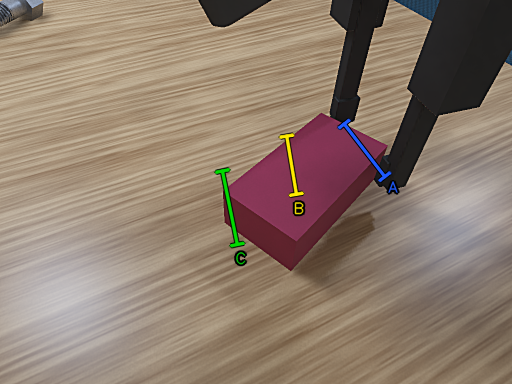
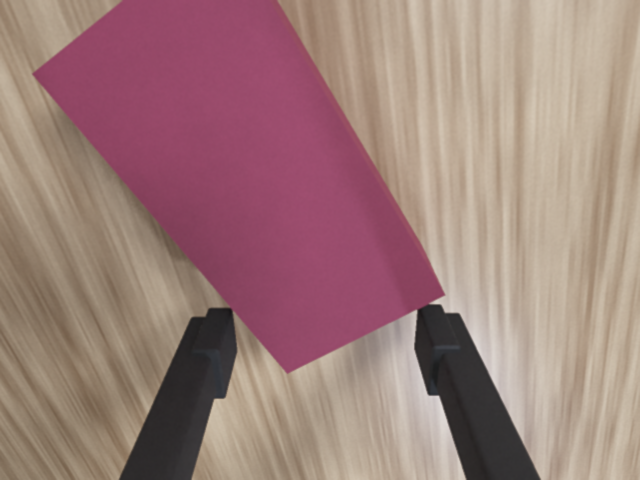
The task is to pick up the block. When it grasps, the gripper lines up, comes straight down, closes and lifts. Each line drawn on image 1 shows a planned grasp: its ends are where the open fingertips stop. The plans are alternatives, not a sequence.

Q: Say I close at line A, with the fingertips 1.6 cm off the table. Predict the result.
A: It slips out as the fingers close.

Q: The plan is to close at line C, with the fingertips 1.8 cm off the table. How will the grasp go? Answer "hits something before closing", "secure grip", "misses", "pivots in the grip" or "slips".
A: slips

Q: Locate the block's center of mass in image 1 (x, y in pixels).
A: [307, 183]
